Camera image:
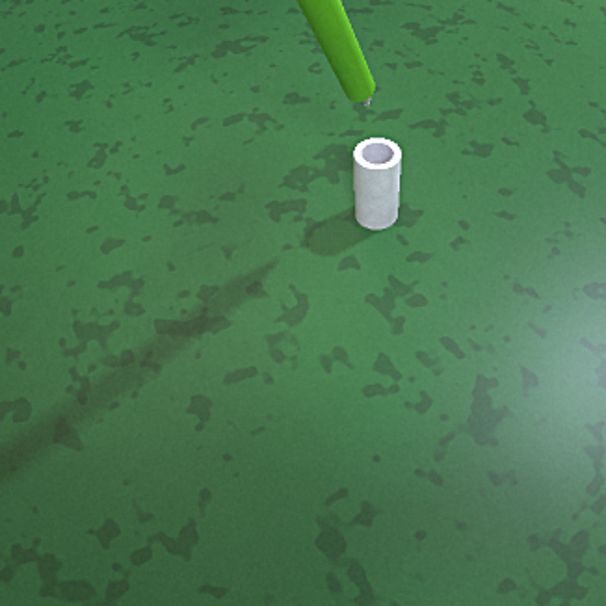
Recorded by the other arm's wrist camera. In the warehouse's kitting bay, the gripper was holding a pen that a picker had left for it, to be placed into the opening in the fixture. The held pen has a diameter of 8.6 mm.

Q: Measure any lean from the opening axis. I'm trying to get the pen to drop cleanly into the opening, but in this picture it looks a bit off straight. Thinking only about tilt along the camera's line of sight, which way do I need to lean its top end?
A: Away from the camera
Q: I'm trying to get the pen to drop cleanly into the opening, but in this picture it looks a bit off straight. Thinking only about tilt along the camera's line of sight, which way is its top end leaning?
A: Toward the camera
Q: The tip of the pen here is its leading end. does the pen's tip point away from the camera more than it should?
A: yes
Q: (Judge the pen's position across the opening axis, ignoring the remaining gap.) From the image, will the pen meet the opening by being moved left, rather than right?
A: No
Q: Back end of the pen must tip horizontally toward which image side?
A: Right
